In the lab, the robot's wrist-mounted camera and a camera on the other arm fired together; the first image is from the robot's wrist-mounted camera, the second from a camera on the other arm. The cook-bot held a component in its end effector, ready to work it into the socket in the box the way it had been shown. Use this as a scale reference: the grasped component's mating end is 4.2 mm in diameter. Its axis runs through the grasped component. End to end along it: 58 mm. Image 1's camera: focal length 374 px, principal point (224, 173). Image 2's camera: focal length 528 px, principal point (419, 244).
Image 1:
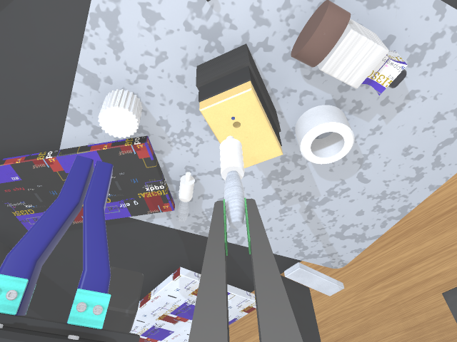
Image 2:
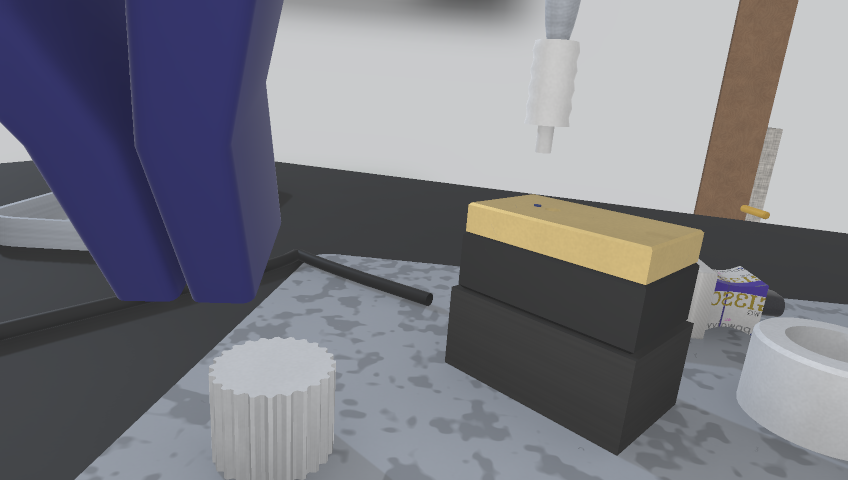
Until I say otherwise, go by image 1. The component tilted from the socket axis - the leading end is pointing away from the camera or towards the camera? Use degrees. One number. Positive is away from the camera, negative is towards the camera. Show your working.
If it were straight, the component would be seen about 38° from end-on
It's seen about 38° from end-on
Its tail end leans 38 - 38 = 0°
So: 0

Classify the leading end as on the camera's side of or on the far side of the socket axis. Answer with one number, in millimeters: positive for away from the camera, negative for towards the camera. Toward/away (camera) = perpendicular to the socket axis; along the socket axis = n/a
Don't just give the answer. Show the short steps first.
Image 1: leading end at (230, 138), socket at (236, 124)
Image 2: leading end at (542, 152), socket at (553, 209)
Let g be the gap along the axis, d the offset away from image 1's camera, and s the offset to the right in image 1
s ≈ -4.2 mm
In image 1 it looks 7.0 mm out along the axis: 0.59 g + 0.81 d + 0.01 s = 7.0
In image 2 it looks 14.6 mm out along the axis: 0.98 g - 0.14 d + 0.12 s = 14.6
Solving: g = 15.1 mm, d = -2.3 mm
So: -2.3

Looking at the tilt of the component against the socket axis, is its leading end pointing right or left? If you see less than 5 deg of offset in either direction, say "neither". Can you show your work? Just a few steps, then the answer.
Leading end at (230, 138)
50 mm back along its center line: (235, 210)
If it were straight, that would be at (235, 210)
The difference has a component of 0.0 px right
At about 2.31 px/mm, that's 0.0 / 2.31 = 0.0 mm
Its tail end leans asin(0.0 / 50) = 0° that way
So: neither
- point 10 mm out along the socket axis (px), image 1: (237, 135)
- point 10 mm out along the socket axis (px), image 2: (558, 172)
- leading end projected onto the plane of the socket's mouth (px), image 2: (535, 208)
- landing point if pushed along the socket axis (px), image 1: (229, 122)
